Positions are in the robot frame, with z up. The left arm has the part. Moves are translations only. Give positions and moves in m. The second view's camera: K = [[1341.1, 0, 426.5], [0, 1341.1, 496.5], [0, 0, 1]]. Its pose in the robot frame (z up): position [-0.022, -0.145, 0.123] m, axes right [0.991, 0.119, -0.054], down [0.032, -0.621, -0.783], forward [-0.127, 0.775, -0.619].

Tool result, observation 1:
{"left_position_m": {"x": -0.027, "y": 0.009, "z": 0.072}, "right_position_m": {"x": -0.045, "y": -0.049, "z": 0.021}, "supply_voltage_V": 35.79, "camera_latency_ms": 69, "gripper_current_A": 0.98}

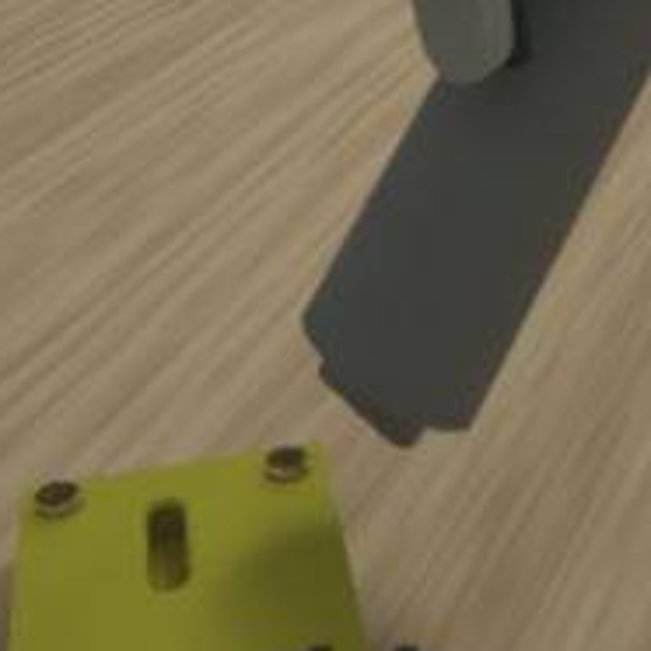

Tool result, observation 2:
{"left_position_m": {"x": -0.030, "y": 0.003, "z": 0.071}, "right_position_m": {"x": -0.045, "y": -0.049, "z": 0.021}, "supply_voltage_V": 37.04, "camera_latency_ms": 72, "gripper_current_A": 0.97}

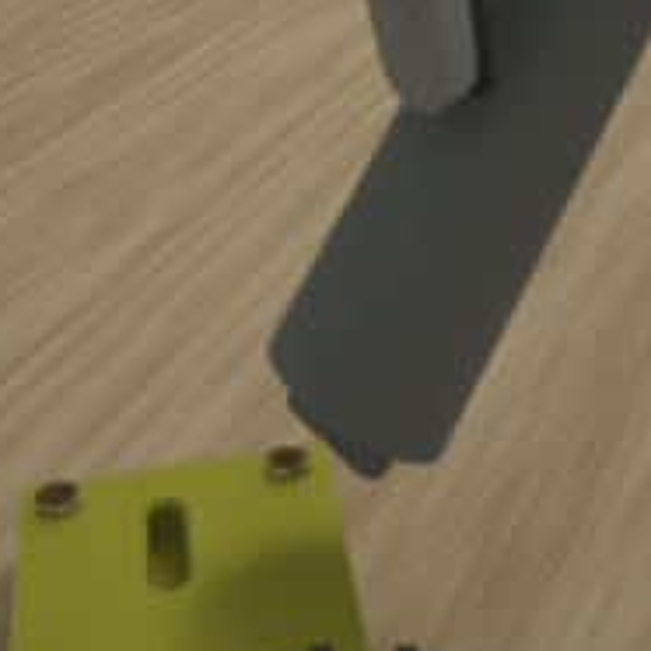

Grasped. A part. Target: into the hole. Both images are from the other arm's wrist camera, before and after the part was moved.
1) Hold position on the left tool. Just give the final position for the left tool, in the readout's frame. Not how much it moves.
{"x": -0.030, "y": 0.003, "z": 0.071}
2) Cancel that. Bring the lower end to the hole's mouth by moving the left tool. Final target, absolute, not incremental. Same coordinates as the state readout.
{"x": -0.053, "y": -0.003, "z": 0.057}
